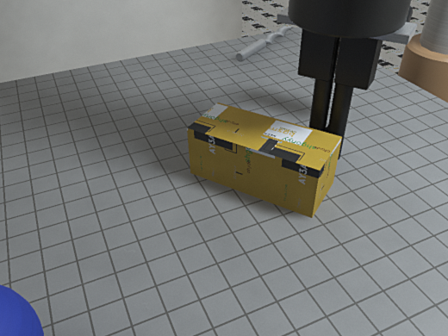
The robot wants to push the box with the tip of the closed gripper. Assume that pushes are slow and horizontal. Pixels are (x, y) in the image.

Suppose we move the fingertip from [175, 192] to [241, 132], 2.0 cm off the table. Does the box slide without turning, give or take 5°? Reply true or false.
false
